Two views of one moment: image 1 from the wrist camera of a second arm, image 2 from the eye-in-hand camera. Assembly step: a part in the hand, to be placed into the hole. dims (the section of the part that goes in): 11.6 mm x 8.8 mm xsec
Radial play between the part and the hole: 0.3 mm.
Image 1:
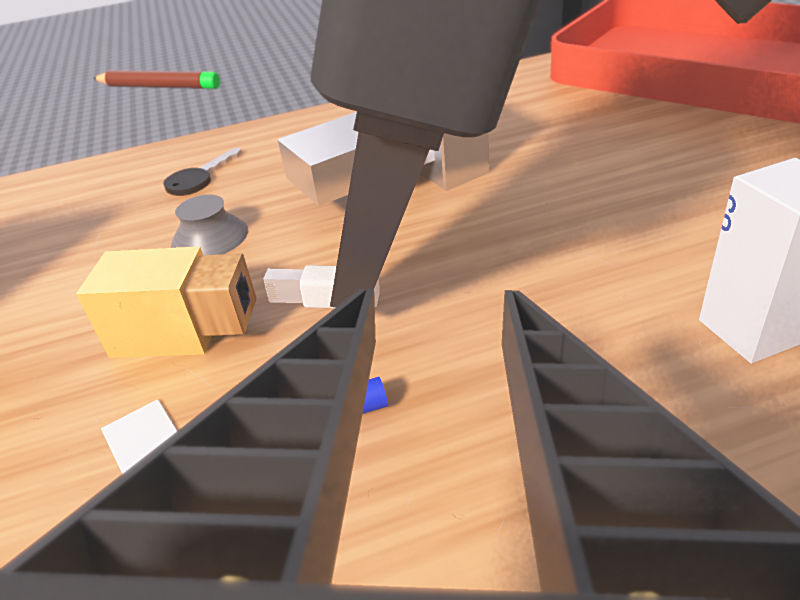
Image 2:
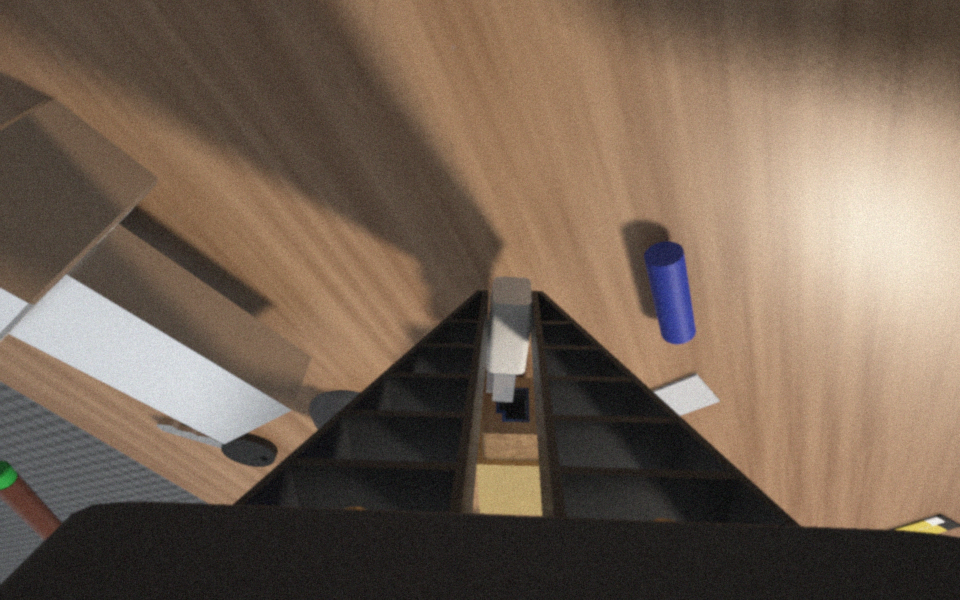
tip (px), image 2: (502, 388)
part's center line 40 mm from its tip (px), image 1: (368, 288)
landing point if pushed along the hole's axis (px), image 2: (502, 403)
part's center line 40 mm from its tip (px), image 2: (511, 299)
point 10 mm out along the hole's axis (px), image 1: (268, 292)

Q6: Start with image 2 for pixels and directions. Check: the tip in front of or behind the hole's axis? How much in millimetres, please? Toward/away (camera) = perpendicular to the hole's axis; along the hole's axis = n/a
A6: behind, 0.1 mm
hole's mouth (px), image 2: (515, 404)

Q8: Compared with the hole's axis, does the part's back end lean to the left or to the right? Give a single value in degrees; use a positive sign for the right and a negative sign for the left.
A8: 4

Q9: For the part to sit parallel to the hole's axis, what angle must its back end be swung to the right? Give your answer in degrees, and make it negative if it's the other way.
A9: -4
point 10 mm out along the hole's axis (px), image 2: (516, 386)

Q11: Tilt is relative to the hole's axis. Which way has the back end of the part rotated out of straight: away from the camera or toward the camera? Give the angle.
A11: Away from the camera, 2°

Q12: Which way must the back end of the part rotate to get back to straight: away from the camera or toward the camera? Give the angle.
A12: Toward the camera, 2°
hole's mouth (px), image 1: (243, 293)
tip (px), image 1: (268, 285)
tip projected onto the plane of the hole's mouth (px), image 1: (246, 286)
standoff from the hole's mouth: 9.0 mm

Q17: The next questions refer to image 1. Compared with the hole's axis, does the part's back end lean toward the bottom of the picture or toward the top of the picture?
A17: down

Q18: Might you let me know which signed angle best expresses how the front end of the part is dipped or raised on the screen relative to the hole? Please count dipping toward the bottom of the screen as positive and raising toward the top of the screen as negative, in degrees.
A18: -4°
